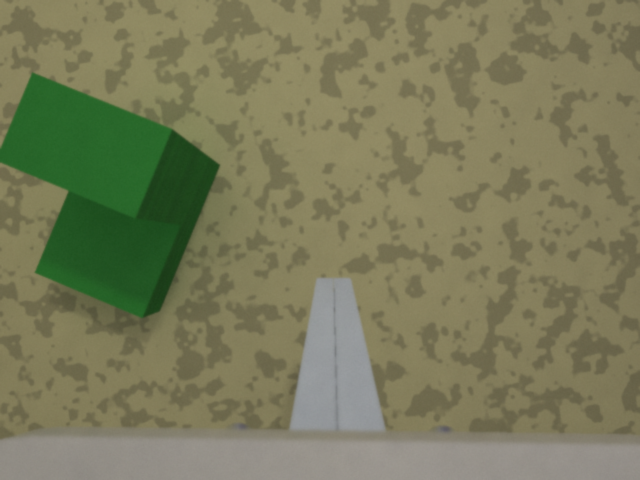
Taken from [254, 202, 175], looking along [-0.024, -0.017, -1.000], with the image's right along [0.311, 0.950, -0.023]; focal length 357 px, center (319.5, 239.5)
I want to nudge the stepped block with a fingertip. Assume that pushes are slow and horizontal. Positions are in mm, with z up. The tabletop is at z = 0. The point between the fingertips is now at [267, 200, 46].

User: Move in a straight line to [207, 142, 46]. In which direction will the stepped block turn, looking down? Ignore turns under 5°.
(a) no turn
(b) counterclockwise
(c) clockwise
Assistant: b
